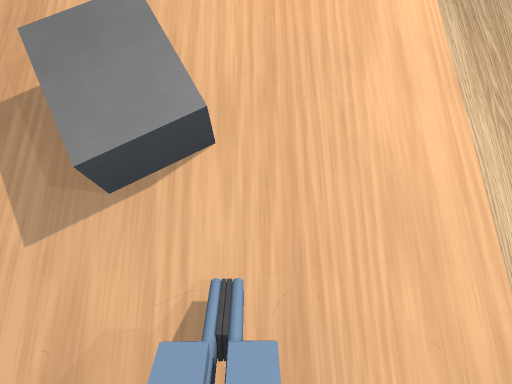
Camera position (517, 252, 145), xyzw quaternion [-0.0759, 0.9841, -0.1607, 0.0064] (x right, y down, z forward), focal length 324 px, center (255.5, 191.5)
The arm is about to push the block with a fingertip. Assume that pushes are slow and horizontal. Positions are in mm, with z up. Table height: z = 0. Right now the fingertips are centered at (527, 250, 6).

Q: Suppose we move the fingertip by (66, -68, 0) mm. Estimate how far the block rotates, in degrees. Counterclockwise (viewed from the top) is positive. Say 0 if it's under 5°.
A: -20
